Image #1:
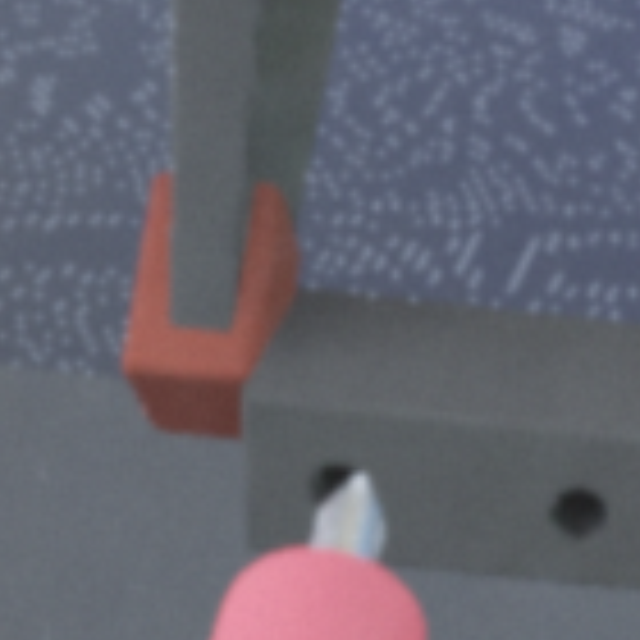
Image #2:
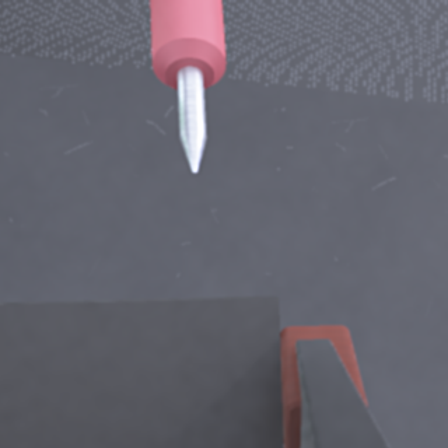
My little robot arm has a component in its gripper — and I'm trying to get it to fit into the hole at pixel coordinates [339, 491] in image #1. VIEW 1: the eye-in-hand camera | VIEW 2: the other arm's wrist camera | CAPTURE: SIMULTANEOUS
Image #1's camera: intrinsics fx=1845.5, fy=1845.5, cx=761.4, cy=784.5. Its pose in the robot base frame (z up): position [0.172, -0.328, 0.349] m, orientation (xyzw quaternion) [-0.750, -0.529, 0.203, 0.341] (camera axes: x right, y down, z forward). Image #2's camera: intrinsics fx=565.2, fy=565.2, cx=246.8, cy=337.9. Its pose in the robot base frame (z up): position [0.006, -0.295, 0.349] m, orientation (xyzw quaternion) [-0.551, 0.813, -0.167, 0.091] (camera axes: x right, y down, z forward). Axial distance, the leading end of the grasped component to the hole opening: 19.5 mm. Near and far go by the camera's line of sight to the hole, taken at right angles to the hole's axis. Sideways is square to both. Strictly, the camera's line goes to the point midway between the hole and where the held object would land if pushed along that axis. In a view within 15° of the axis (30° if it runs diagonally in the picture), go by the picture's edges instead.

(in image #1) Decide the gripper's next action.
Swing the component's tail end 3.7 degrees to the left, pivoting on its tip. Move the component 1.2 mm to the left and 11.9 mm away from the viewer. Then guide it straight in.
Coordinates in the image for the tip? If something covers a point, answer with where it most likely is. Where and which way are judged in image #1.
(362, 478)
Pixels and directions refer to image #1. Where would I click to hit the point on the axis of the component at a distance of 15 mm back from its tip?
(335, 589)
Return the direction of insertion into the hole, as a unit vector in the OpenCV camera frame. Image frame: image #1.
[-0.01, -0.57, 0.82]
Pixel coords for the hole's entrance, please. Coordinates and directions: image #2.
(231, 309)
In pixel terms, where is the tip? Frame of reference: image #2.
(194, 173)
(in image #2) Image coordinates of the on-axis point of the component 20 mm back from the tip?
(189, 67)
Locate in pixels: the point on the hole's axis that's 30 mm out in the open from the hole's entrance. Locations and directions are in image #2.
(229, 150)
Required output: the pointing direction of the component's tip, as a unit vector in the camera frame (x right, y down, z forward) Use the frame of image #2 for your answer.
[0.07, 0.96, -0.26]
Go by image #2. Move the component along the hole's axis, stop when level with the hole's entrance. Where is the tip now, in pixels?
(194, 290)
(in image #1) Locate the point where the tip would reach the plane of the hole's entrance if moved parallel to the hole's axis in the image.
(403, 372)
